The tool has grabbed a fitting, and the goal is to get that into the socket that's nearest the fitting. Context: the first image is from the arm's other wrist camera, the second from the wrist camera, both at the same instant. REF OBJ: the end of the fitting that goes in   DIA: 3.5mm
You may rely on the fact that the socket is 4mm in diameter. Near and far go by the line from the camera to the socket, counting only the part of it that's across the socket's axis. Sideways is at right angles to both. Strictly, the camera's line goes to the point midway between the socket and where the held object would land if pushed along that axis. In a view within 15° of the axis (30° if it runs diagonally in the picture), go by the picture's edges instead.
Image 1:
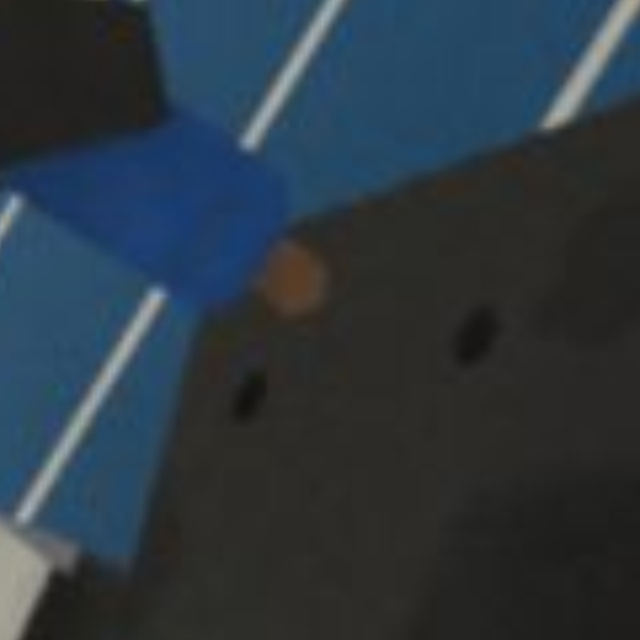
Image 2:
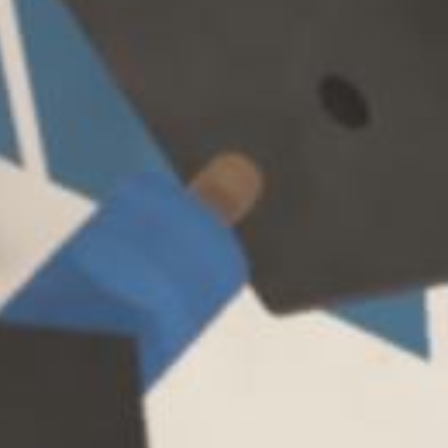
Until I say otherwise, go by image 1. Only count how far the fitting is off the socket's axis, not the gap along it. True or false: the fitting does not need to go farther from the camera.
True
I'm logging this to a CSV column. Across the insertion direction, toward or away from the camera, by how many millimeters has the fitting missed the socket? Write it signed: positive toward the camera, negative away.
-1.1
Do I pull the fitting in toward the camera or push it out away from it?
Pull it in toward the camera, 1.1 mm.
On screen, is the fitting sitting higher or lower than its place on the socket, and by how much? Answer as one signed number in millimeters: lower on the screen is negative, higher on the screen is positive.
-2.1 mm
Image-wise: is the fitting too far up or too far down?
Too far down
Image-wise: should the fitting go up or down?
Up
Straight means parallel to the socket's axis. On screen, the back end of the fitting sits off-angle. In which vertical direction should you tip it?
Down
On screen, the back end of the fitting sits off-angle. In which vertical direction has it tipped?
Up
